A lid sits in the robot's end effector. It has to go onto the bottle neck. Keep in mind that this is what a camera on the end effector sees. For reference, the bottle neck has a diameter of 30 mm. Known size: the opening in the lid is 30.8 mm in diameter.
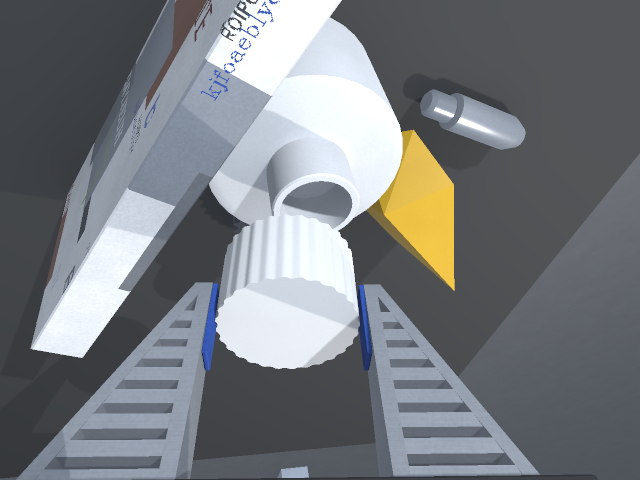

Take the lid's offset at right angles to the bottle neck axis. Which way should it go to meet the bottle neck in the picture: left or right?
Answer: Right

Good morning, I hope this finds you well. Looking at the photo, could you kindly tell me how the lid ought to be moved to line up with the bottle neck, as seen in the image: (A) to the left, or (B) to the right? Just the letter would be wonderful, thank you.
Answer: B

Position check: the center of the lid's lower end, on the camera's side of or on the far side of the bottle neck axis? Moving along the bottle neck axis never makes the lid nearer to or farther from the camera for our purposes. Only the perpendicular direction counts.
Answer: camera's side

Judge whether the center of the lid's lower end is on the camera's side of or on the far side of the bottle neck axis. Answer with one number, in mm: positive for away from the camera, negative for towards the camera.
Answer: -8.4

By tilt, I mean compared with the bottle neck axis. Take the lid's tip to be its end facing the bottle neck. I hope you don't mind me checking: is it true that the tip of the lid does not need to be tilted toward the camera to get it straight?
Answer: No

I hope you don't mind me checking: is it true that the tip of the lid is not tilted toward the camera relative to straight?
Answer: Yes
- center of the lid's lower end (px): (289, 263)
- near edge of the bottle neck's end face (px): (311, 177)
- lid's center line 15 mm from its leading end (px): (288, 303)
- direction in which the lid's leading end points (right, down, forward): [-0.03, -0.66, 0.75]
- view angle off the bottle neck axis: 45°
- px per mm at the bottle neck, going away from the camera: 2.1
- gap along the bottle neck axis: 27.9 mm
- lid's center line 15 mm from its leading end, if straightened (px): (296, 306)
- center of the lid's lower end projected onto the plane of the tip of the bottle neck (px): (278, 197)
